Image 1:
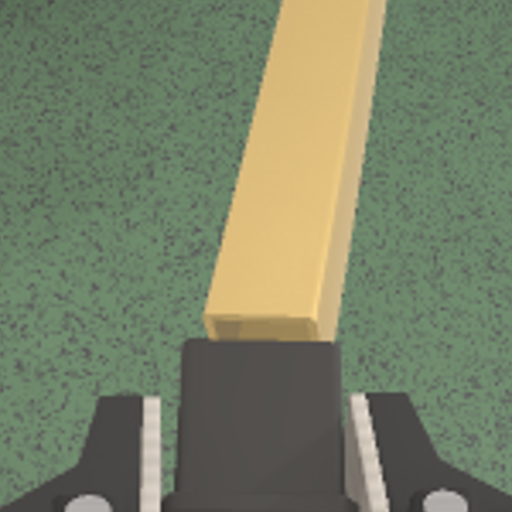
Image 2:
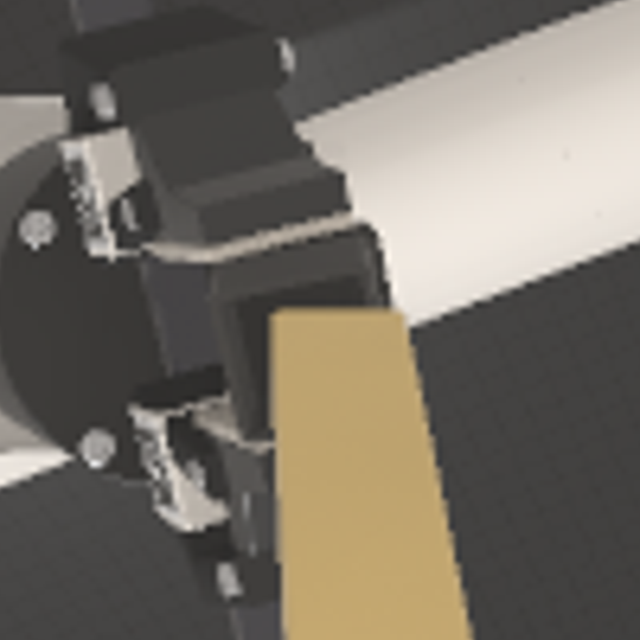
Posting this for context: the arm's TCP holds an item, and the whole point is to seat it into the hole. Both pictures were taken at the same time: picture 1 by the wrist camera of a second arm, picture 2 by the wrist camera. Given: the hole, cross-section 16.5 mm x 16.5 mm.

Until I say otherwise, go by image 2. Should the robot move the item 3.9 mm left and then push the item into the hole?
No. Swing the item's back end 2.4° left and 9.1° up in the image, pivoting on its leading end. Turn it 11.2° counterclockwise, as seen from its back end. Then make that move, and slide it straight in.
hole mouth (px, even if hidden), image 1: (259, 384)
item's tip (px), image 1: (266, 350)
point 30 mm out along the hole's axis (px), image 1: (260, 207)
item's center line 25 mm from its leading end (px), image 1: (294, 214)
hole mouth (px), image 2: (304, 354)
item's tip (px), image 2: (338, 371)
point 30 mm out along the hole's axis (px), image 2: (301, 415)
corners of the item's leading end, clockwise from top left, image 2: (270, 311), (405, 308), (404, 429), (273, 433)
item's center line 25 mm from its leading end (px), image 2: (349, 460)
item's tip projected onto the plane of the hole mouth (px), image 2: (338, 356)
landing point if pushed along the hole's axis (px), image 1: (266, 400)
